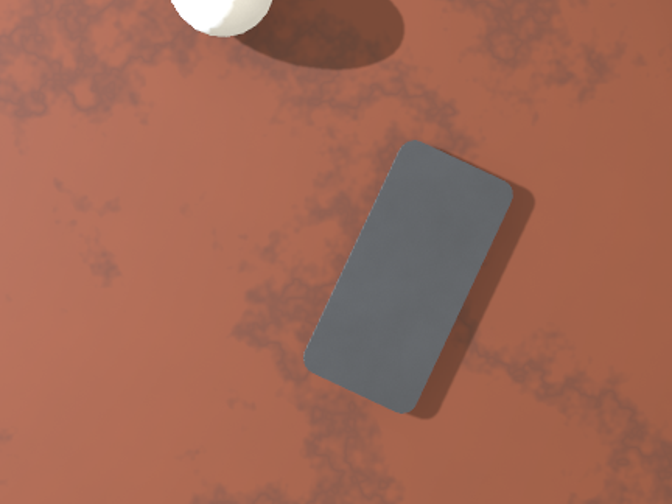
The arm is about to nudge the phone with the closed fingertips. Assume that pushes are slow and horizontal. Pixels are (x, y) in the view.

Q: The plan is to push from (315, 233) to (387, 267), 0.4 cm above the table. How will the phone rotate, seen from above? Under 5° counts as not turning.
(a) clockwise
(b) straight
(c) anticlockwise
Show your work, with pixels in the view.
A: In the view, it goes mostly right.
The center of mass is at (407, 276).
The push's line passes through the center of mass.
Pushing right, through the center of mass, slides it with almost no turn.
Answer: b
